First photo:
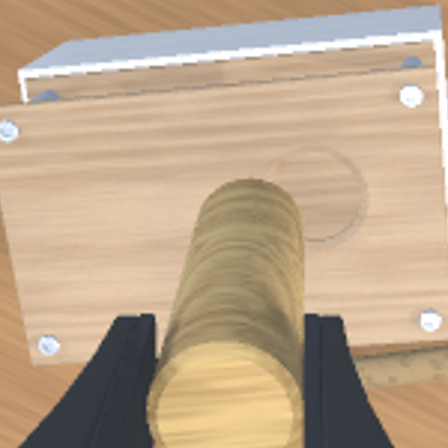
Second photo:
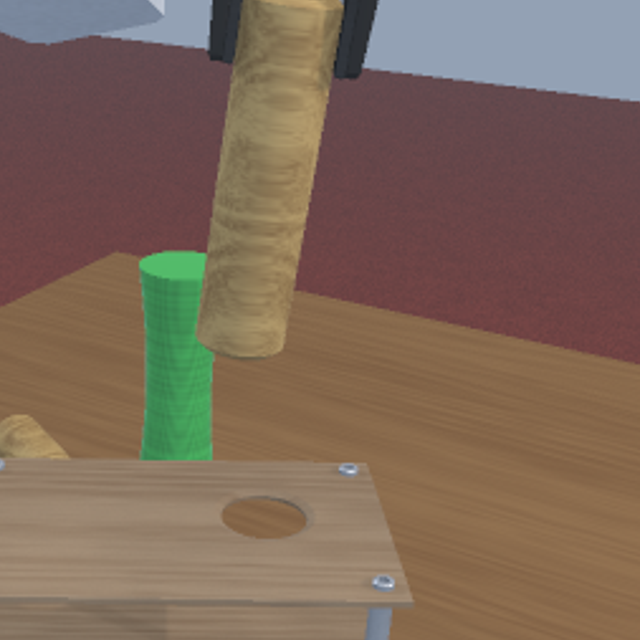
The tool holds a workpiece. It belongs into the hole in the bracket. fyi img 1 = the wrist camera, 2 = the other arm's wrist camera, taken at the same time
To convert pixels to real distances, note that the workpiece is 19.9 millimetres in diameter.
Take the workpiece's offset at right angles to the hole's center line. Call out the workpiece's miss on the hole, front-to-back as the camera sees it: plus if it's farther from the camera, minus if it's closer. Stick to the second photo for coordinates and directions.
+6.4 mm
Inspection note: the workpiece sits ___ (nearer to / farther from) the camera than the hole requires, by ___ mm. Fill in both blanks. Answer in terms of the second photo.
Farther from, 6.4 mm
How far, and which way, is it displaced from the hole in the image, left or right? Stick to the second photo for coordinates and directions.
8.3 mm left
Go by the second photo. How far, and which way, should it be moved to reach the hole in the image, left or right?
8.3 mm right
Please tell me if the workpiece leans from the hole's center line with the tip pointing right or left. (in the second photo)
Left
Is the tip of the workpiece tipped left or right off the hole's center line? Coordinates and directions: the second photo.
Left
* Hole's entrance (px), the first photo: [314, 198]
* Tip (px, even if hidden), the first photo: [250, 227]
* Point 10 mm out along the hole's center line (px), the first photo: [309, 212]
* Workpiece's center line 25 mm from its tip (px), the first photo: [243, 276]
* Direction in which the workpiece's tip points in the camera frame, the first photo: [0.00, -0.32, 0.95]
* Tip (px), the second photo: [238, 344]
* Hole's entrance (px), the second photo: [264, 513]
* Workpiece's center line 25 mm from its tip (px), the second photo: [255, 237]
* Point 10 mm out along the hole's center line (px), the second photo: [266, 475]
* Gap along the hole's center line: 39.3 mm
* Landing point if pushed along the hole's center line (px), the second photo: [229, 497]
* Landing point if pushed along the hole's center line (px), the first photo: [275, 169]
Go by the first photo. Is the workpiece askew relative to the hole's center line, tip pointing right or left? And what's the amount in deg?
5° left
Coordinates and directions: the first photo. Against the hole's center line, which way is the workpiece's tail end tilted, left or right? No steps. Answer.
Right
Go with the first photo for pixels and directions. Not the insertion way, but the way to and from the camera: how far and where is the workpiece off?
3.3 mm too close to the camera
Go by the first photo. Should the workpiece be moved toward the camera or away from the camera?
away from the camera
